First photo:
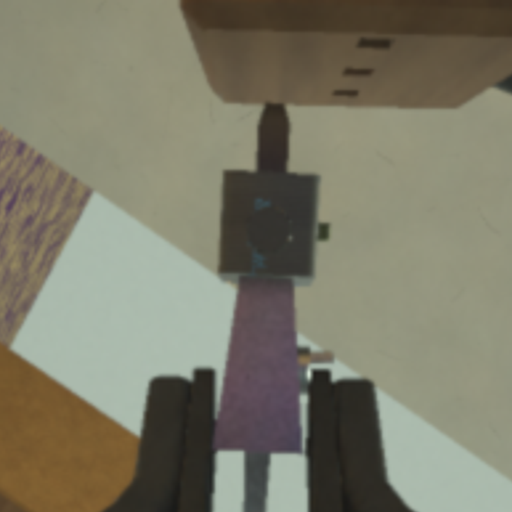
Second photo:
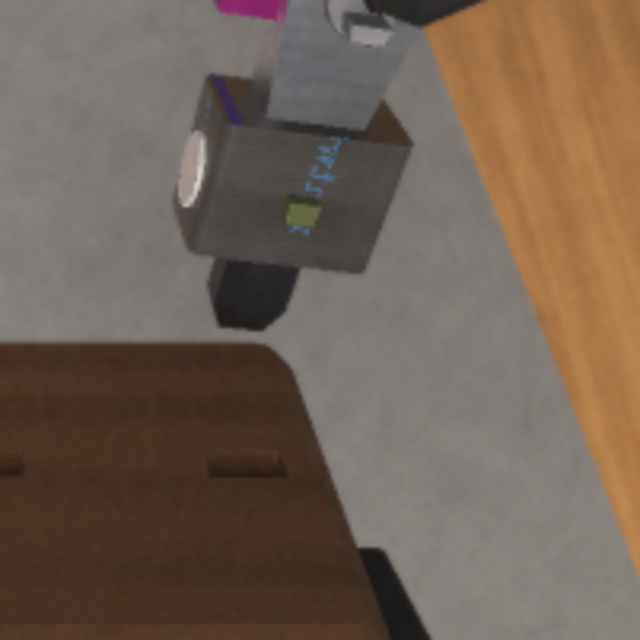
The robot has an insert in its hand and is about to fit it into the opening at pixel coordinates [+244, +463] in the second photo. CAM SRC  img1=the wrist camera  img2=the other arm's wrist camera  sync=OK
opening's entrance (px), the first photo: (375,43)
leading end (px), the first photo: (274,107)
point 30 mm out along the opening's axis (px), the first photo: (364,338)
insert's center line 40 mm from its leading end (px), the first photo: (255,496)
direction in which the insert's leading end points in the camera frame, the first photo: [0.05, -1.00, -0.05]
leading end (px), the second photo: (237,323)
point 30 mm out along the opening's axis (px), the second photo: (327,86)
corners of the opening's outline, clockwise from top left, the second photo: (202,449), (279,450), (288,477), (209,477)
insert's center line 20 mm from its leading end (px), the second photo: (317,76)
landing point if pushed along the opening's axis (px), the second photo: (224,390)
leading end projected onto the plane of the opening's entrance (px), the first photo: (276,40)
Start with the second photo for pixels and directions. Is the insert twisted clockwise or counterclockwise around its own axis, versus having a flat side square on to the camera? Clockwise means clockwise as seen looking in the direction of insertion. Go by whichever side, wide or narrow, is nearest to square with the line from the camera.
counterclockwise
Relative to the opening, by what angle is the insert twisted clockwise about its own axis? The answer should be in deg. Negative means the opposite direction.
0
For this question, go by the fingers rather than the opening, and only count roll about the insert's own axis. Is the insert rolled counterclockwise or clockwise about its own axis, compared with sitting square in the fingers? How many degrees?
0°
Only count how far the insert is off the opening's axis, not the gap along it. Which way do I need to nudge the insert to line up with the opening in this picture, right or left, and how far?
Right, 2.8 mm
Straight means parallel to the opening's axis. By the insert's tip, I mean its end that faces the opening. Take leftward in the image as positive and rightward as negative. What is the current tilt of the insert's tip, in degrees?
6°
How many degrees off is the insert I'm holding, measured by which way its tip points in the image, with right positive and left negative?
-6°
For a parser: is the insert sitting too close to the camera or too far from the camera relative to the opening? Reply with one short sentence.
It is too far from the camera.
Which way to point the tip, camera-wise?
Away from the camera.
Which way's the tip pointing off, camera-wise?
Toward the camera.
